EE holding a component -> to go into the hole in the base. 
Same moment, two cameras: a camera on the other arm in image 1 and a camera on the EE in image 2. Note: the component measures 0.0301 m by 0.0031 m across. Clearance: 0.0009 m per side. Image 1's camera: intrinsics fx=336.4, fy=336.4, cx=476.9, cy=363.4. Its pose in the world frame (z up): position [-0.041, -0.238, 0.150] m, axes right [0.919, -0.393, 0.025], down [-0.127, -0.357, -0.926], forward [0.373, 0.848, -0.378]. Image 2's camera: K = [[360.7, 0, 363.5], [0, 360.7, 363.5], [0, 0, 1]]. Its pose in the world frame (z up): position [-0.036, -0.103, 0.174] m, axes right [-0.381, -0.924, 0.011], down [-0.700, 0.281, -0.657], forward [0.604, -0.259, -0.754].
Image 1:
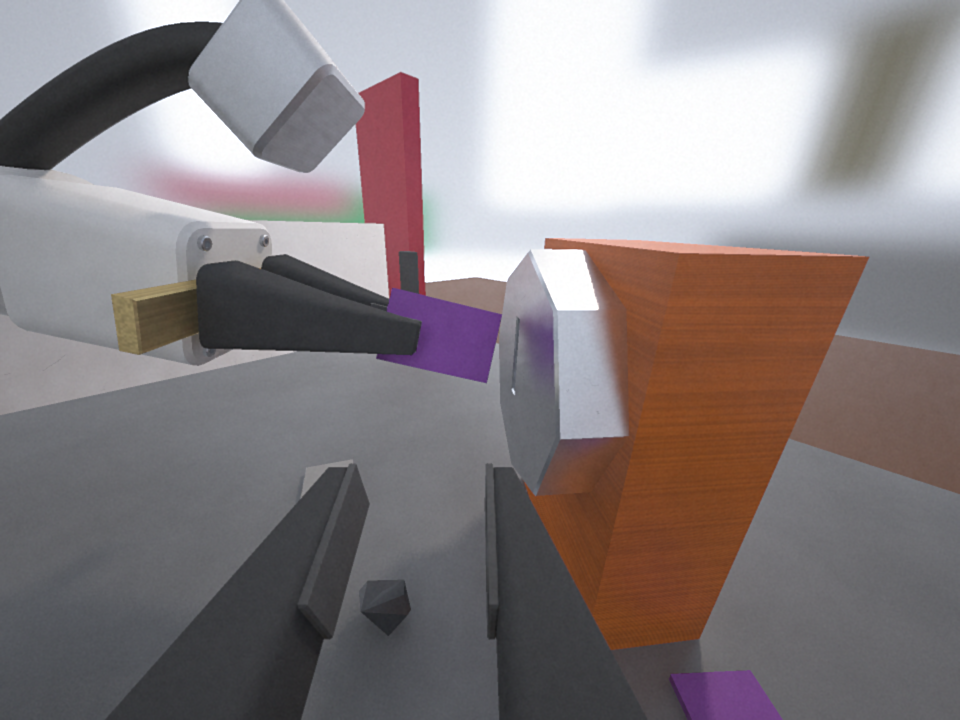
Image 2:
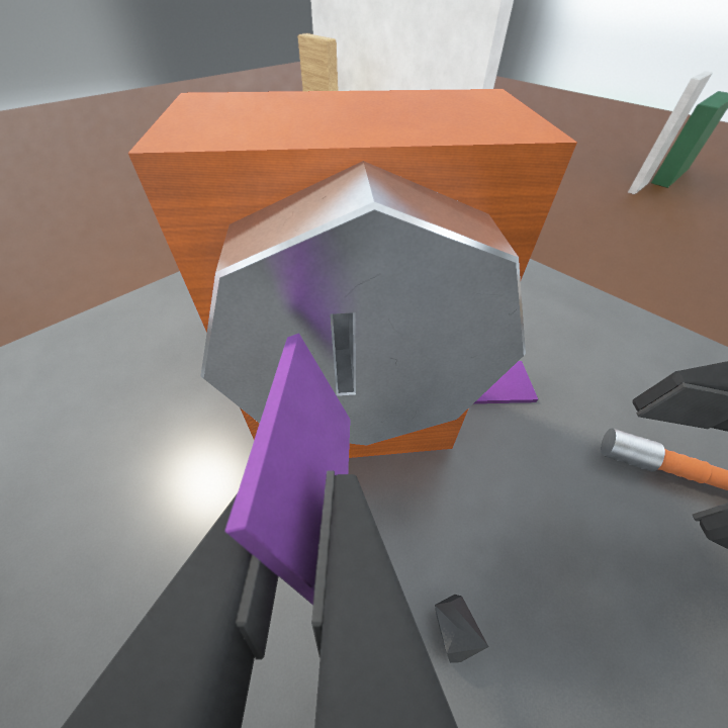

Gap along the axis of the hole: 8 mm
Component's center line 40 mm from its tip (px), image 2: (298, 533)
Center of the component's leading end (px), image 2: (321, 381)
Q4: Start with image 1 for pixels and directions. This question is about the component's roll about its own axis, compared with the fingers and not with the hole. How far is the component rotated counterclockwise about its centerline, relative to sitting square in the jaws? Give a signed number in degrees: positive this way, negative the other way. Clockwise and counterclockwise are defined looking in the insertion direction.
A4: 22
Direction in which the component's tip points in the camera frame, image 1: [0.97, 0.22, 0.10]
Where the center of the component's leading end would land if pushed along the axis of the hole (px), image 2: (320, 358)
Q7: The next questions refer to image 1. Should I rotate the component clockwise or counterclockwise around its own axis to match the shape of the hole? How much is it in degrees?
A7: Clockwise, 22°
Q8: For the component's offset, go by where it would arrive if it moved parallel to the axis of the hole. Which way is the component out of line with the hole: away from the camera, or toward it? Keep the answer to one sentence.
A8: It is out of line away from the camera.
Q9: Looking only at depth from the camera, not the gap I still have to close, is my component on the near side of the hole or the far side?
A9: It's on the far side.
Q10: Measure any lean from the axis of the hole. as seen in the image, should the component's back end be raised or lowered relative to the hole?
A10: it should be lowered.
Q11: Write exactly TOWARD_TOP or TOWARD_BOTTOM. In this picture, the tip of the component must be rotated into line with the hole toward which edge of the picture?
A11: TOWARD_TOP
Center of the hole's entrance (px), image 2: (344, 359)
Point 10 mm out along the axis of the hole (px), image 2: (347, 388)
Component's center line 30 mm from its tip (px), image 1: (425, 333)
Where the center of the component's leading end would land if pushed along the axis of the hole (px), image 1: (512, 348)
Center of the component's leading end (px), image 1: (494, 349)
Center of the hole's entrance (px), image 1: (515, 356)
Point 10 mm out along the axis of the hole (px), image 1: (491, 356)
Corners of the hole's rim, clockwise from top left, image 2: (332, 315), (352, 314), (354, 393), (338, 394)
